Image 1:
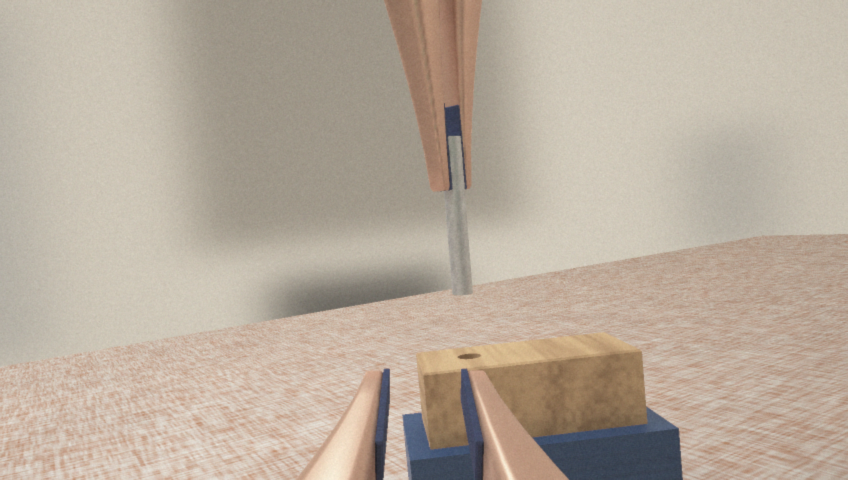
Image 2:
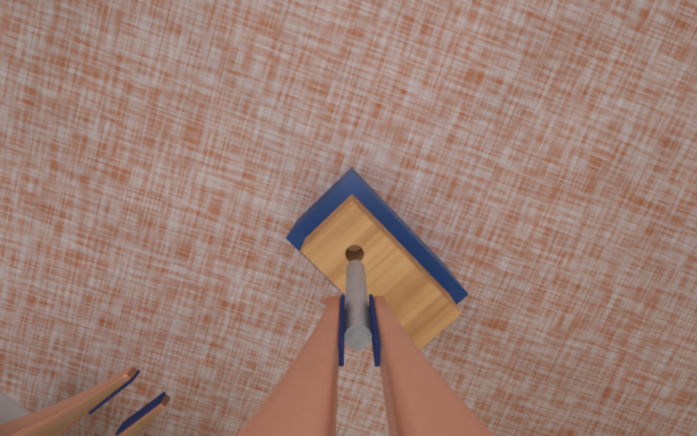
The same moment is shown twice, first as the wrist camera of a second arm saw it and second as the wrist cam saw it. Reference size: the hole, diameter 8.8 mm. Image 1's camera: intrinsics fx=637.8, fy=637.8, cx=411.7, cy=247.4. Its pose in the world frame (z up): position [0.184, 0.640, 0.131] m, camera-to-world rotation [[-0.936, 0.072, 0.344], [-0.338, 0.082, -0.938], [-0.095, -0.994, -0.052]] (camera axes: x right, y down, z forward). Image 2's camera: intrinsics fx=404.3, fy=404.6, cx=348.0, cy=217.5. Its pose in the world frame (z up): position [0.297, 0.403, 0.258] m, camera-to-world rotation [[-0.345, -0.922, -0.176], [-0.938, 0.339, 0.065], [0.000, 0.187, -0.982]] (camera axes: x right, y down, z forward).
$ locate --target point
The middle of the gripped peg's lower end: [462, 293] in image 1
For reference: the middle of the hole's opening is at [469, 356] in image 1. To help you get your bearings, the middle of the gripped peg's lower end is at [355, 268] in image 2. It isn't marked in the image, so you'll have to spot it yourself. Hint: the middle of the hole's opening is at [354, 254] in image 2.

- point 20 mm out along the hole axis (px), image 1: [464, 302]
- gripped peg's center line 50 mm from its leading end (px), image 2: [357, 325]
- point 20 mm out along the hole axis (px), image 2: [355, 267]
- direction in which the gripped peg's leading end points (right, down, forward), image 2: [0.00, -0.21, 0.98]
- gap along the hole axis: 23.1 mm
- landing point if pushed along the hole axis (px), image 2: [354, 253]
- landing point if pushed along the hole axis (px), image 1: [468, 356]
